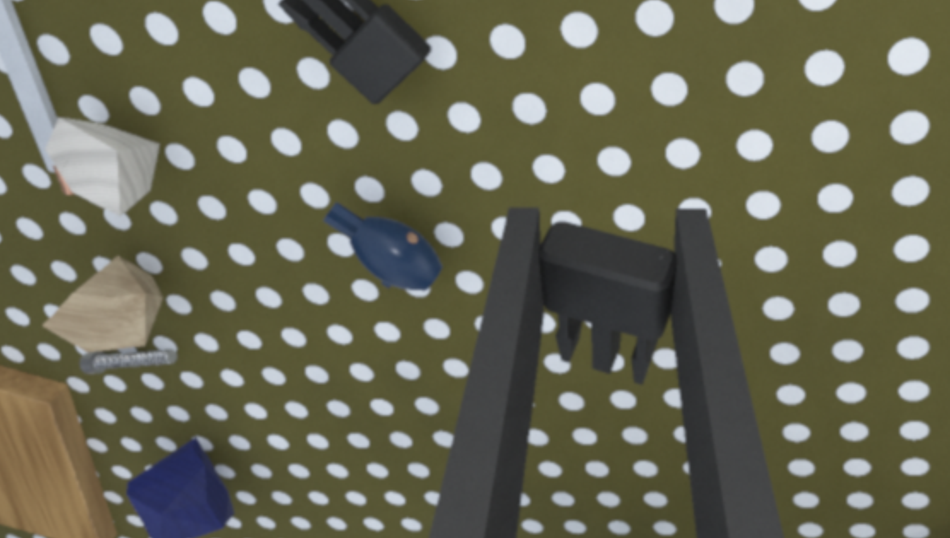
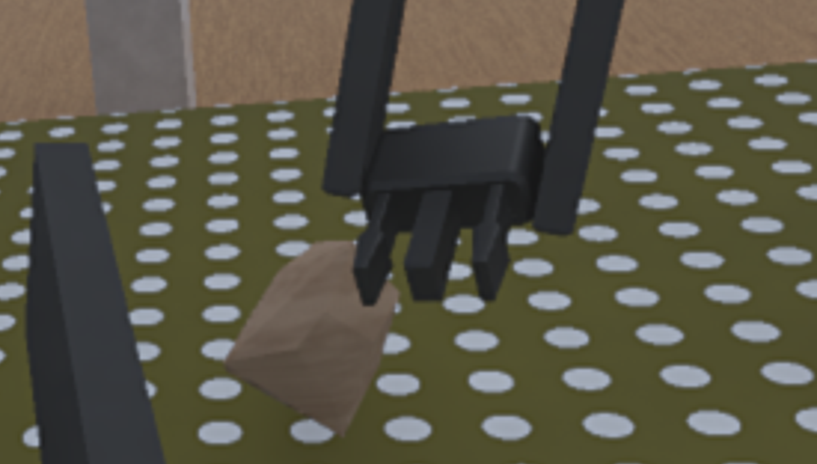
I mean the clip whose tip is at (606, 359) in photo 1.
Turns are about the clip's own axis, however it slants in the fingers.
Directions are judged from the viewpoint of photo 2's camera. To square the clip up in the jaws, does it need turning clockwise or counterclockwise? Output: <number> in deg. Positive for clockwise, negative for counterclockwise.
19
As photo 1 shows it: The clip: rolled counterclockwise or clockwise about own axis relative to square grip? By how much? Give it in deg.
Clockwise, 19°
